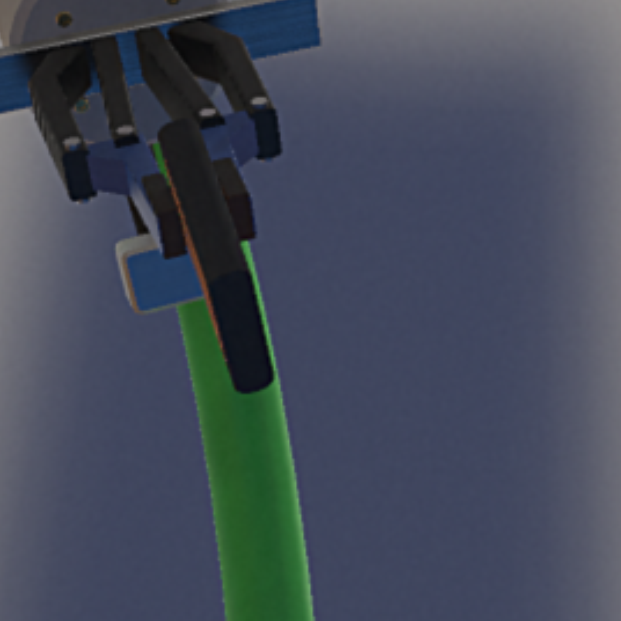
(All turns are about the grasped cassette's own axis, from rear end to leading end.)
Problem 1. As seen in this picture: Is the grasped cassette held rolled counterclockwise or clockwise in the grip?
counterclockwise

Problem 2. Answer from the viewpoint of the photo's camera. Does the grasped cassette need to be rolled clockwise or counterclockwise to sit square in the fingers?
clockwise

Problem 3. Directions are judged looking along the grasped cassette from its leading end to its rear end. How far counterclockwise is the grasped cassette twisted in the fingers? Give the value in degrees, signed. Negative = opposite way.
5.7
